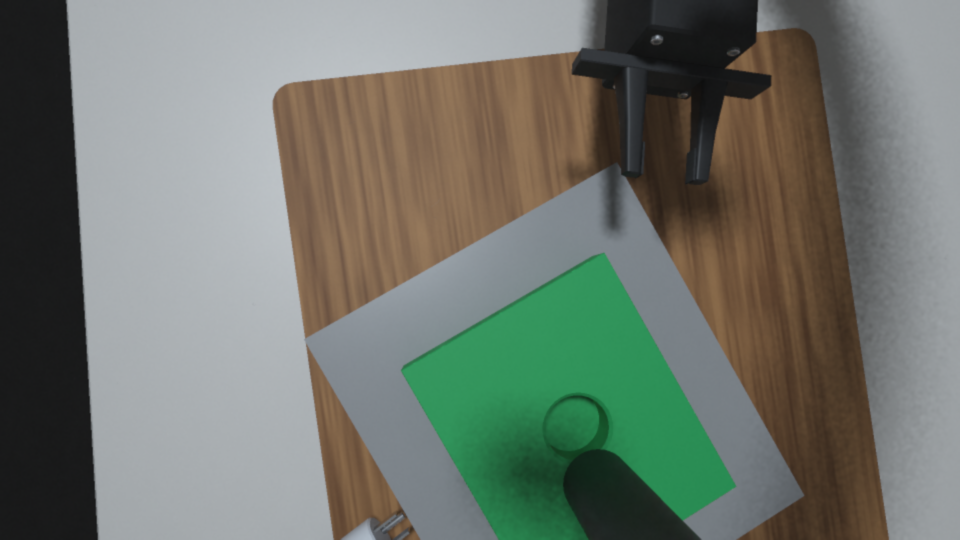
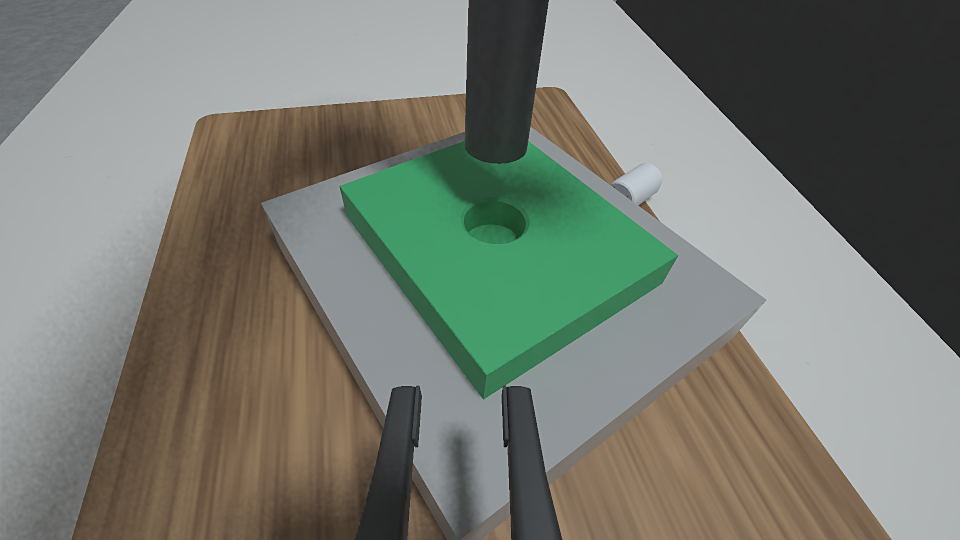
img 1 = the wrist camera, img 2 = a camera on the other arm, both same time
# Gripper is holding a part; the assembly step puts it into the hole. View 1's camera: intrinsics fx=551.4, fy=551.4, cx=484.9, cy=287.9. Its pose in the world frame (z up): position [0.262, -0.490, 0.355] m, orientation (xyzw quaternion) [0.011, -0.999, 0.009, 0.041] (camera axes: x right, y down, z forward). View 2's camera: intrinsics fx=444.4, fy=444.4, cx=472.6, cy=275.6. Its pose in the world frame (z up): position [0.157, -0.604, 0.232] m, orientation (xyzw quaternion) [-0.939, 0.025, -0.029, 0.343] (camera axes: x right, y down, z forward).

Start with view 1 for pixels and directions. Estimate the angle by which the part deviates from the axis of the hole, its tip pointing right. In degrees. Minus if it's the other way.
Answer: 0.3
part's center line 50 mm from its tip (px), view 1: x=634, y=532
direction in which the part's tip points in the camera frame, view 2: [-0.04, 0.67, 0.74]
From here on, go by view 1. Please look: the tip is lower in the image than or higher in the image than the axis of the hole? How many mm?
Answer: lower, 17 mm
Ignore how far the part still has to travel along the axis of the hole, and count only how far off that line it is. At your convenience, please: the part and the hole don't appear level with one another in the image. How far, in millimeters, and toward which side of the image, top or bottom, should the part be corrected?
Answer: Toward the top, 17 mm
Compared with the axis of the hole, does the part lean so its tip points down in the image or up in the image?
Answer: up
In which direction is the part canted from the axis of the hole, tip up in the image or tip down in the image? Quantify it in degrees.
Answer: up, 2.0°
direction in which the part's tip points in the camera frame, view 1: [-0.08, -0.02, 1.00]
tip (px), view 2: x=495, y=145
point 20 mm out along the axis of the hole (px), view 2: x=498, y=190
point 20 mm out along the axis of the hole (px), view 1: x=588, y=438
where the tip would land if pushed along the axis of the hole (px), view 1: x=578, y=461
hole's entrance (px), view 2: x=495, y=219
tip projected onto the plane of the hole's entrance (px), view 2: x=491, y=198
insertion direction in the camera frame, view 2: [-0.04, 0.65, 0.76]
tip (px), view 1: x=597, y=483
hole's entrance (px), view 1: x=578, y=428
